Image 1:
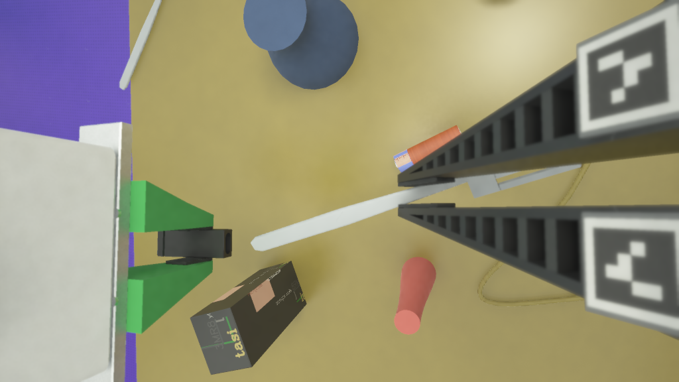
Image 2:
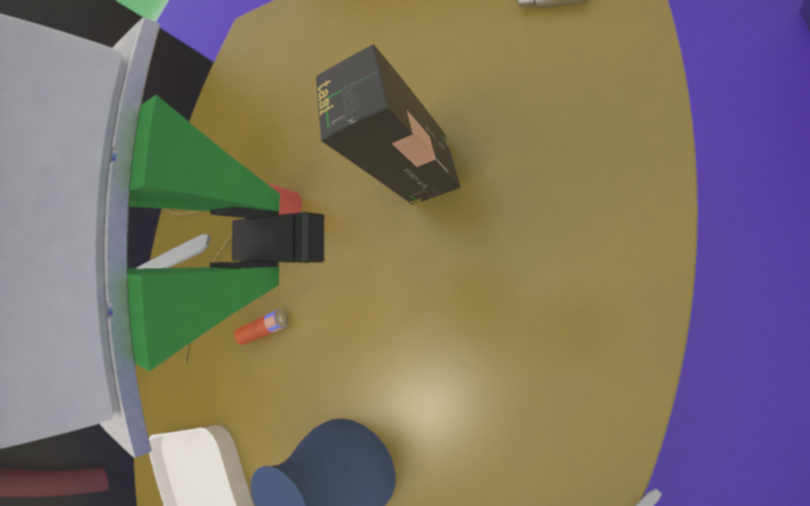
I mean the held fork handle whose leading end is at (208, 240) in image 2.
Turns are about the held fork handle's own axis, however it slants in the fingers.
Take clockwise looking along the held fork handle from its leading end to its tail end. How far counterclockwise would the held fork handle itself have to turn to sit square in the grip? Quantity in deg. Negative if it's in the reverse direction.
29
